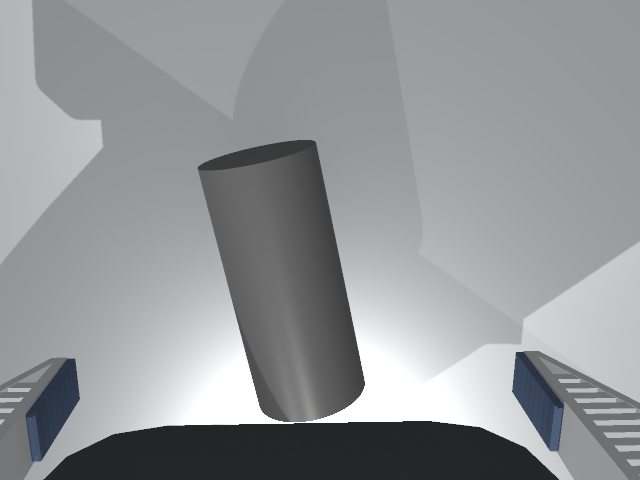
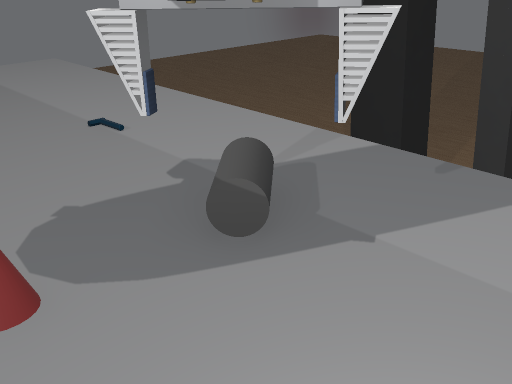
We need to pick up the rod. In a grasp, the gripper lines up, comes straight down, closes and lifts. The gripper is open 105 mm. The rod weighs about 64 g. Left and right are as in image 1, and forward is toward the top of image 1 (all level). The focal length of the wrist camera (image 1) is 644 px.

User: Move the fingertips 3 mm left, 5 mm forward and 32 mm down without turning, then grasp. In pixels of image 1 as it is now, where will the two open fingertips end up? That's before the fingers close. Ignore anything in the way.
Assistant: (102, 306) and (468, 302)

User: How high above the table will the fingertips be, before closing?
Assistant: 28 mm

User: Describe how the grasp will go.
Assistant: It slips out of the fingers as they lift.

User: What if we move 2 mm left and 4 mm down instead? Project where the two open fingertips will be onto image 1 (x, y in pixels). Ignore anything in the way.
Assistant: (74, 370) and (498, 363)

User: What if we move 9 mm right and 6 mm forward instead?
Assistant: (113, 355) and (551, 348)
